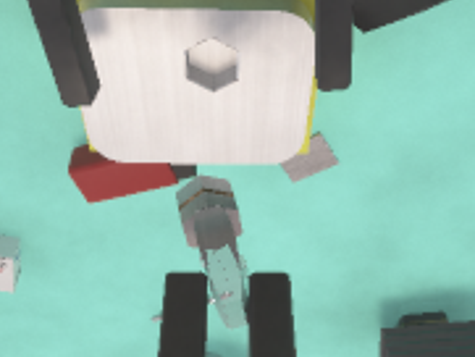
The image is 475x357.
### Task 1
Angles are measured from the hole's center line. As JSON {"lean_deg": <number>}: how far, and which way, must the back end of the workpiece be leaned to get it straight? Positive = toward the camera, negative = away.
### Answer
{"lean_deg": -3}

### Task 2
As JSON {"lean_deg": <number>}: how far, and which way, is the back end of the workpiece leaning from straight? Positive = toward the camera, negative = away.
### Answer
{"lean_deg": 3}

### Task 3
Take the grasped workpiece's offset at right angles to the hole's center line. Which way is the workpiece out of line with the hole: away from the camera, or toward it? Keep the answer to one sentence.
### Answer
It is out of line away from the camera.

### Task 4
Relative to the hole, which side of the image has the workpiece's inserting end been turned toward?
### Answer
Left

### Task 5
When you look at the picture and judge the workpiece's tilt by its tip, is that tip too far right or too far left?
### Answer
The tip is too far left.

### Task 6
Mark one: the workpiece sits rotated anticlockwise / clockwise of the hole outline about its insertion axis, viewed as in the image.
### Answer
anticlockwise

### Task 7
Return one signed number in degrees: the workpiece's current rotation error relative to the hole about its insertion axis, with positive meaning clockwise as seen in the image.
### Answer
-8
